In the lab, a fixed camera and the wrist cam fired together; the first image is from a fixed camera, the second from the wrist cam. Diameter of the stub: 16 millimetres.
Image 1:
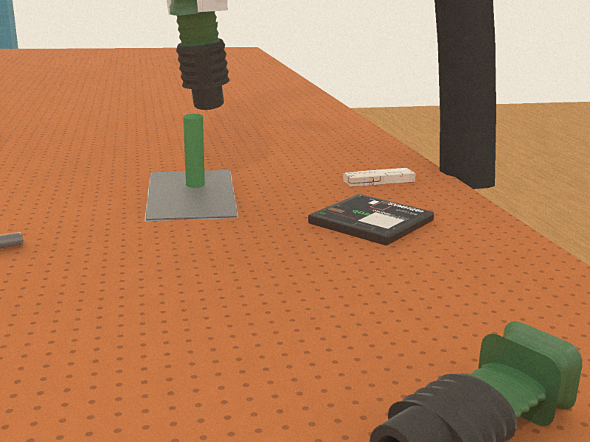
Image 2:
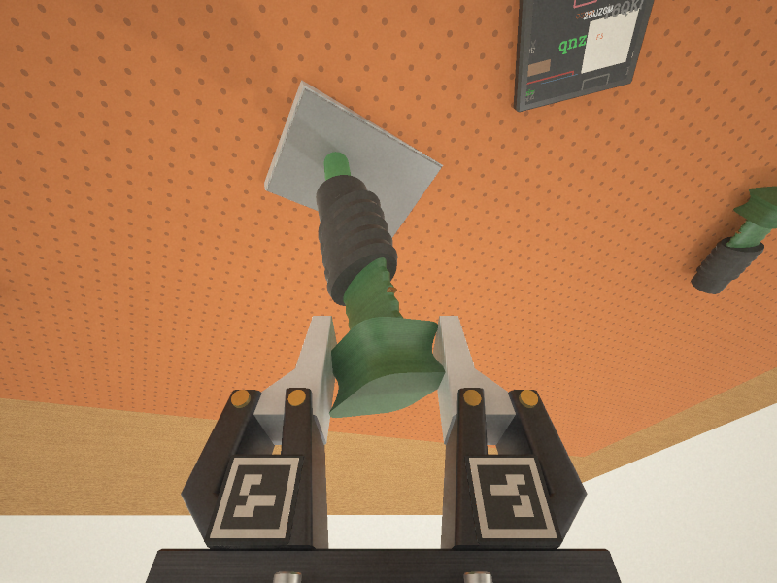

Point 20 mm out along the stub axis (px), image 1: (192,92)
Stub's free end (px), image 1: (193,116)
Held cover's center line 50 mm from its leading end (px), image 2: (362,279)
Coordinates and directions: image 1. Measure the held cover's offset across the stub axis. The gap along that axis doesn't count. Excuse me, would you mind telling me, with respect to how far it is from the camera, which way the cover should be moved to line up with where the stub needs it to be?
Nearer the camera
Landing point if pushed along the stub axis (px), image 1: (209,113)
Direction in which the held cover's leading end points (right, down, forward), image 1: [0.07, 0.82, 0.56]
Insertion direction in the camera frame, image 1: [-0.03, 0.91, 0.41]
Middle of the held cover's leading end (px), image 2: (342,196)
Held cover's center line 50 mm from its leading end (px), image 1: (200,44)
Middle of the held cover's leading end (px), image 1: (209,103)
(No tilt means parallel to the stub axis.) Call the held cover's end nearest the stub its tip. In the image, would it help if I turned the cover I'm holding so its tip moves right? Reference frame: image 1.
No
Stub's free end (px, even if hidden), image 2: (343,214)
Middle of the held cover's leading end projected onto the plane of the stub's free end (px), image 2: (340,187)
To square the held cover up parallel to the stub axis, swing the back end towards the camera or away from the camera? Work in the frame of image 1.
Away
